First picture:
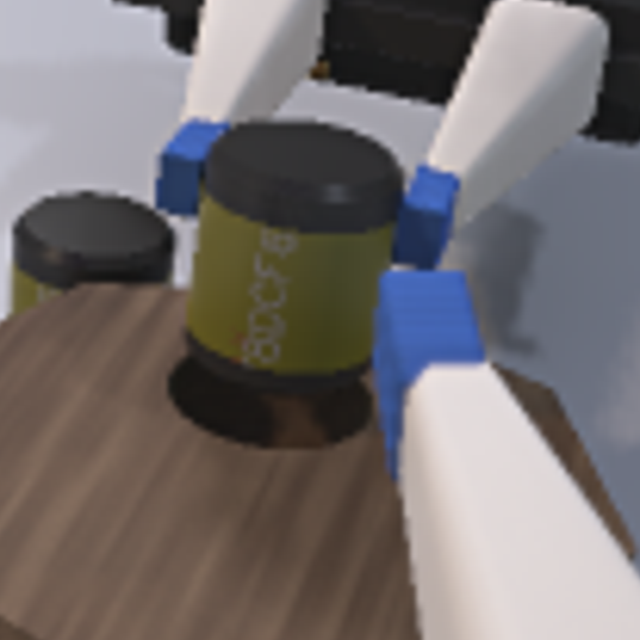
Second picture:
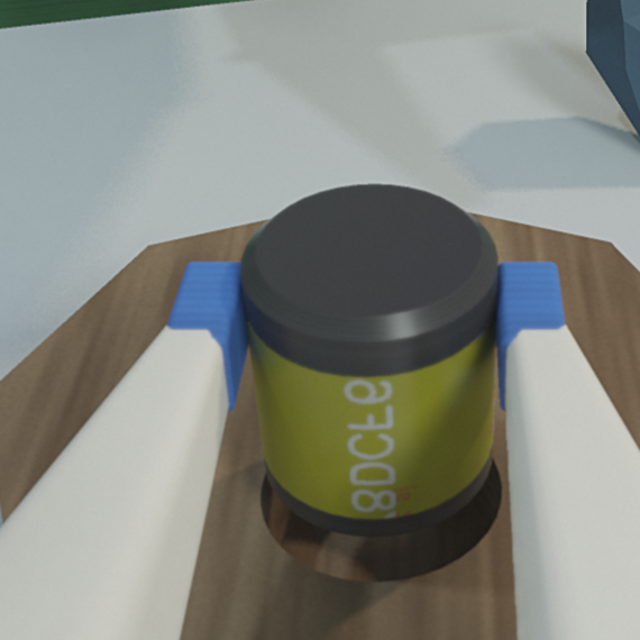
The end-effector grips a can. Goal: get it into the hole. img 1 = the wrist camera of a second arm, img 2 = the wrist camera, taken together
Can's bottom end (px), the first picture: [277, 356]
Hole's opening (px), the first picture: [270, 393]
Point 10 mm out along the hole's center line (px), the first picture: [278, 341]
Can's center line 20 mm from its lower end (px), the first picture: [294, 247]
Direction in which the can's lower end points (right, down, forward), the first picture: [-0.11, 0.90, 0.42]
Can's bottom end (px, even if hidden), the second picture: [379, 458]
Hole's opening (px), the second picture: [381, 488]
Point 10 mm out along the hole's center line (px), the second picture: [379, 436]
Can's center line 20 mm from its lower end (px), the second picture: [374, 350]
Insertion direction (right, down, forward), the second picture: [0.00, 0.83, 0.56]
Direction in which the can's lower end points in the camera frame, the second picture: [0.00, 0.80, 0.59]
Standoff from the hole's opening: 6.7 mm
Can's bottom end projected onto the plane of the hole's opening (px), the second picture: [380, 493]
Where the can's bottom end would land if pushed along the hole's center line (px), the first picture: [272, 390]
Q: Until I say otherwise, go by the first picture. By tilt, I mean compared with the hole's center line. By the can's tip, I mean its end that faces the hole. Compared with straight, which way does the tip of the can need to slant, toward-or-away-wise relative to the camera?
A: Away from the camera
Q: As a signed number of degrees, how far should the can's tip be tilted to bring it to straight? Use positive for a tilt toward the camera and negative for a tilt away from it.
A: -2°
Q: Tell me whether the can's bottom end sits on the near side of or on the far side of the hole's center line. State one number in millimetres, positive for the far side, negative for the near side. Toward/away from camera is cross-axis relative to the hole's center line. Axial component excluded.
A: 1.0
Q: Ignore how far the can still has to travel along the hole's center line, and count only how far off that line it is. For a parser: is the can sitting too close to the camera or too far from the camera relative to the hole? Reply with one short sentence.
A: It is too far from the camera.
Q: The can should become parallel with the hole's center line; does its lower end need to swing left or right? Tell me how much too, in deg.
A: 0°
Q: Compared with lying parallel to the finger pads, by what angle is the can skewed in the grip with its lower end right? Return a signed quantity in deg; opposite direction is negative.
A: 0
